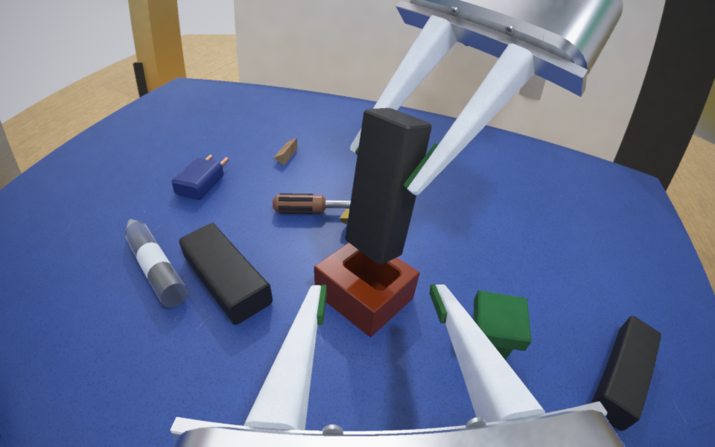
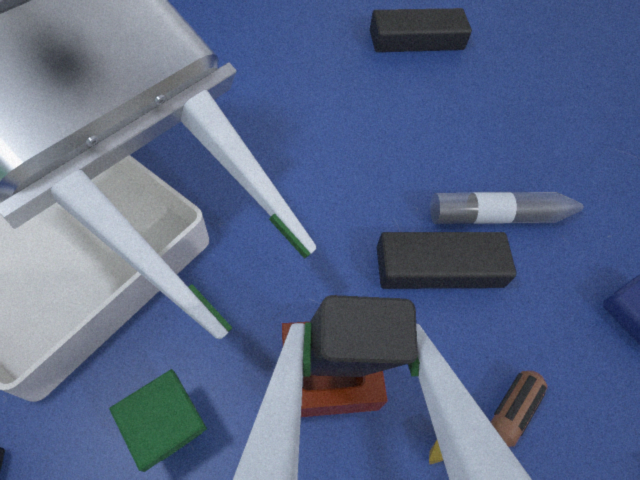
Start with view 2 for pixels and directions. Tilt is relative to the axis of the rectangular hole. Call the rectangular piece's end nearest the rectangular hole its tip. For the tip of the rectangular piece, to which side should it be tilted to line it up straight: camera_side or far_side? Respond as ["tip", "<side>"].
["tip", "camera_side"]
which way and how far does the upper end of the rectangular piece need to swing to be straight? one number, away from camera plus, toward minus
+8°
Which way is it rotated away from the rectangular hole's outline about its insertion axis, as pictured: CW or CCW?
CW
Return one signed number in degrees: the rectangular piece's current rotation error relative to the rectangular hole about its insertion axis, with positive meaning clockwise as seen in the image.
5
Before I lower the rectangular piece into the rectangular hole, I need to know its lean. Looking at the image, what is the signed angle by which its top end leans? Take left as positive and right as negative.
-6°
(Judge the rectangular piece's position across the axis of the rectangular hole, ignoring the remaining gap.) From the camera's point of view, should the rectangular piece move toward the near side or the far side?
Toward the near side.
